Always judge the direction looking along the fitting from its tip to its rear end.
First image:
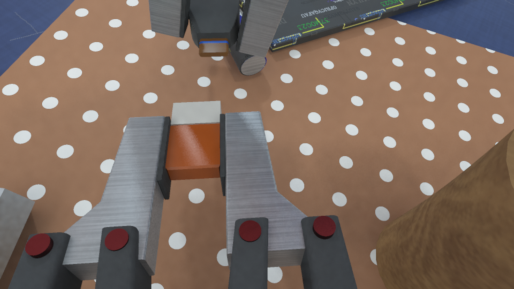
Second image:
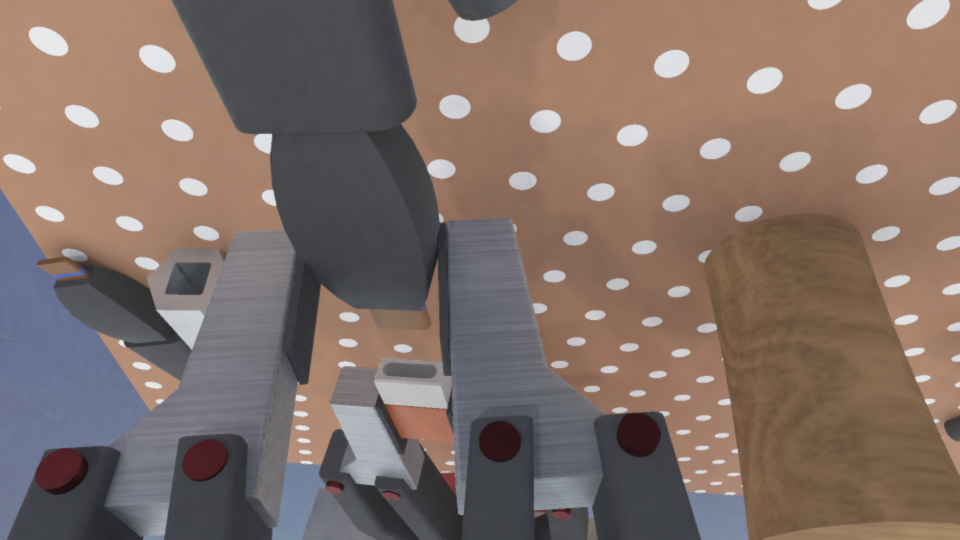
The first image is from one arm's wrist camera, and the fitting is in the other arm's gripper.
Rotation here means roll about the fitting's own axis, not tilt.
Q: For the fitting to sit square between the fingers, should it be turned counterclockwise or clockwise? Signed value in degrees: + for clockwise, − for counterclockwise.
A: 12.3
